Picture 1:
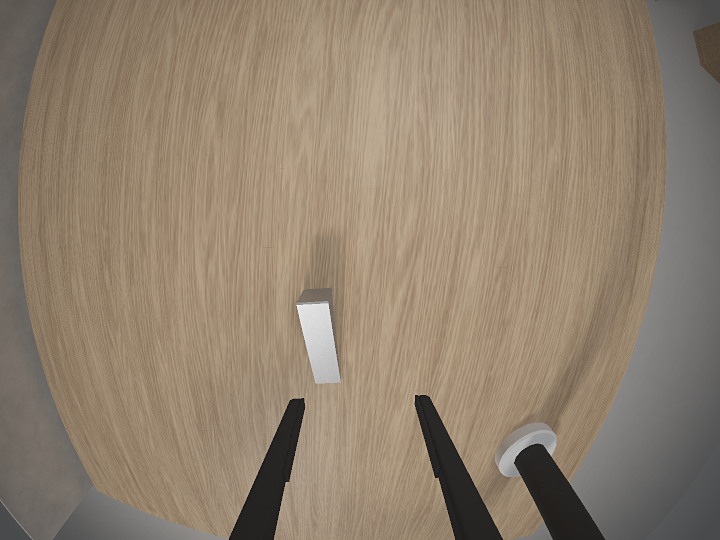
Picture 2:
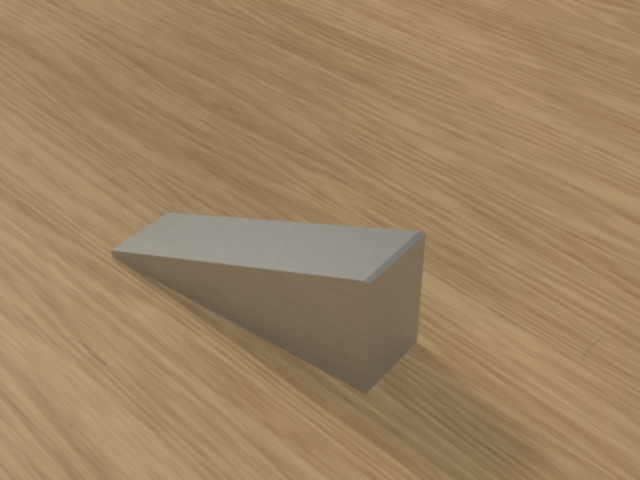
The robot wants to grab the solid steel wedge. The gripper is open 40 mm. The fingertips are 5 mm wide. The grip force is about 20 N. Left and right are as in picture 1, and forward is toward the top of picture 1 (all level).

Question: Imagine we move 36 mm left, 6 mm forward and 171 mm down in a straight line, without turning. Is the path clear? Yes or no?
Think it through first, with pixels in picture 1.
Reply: Path of the gripper's tip: (359, 402) to (314, 275)
Height above the table: 190 mm to 19 mm
Nothing is in the way.
Answer: Yes
